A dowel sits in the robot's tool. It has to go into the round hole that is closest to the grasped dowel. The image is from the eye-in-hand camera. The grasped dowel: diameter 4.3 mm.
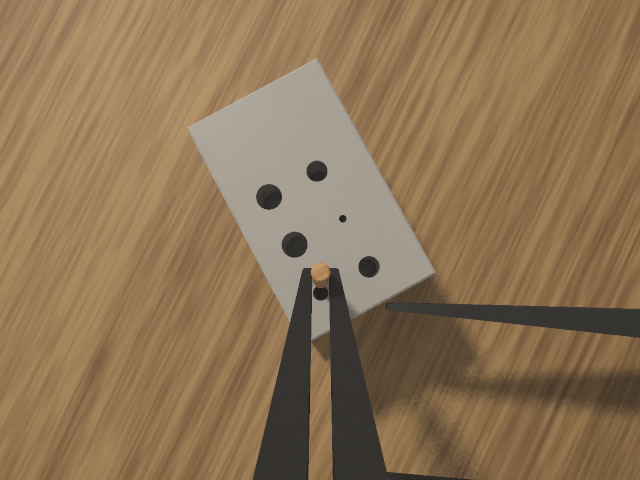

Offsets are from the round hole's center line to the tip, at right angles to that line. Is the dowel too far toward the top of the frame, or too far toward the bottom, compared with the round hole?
Too far toward the top
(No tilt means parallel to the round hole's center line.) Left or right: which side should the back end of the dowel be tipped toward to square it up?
Left
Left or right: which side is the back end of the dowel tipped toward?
Right
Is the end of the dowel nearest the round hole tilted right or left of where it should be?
left
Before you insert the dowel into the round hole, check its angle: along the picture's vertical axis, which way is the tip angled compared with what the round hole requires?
Down
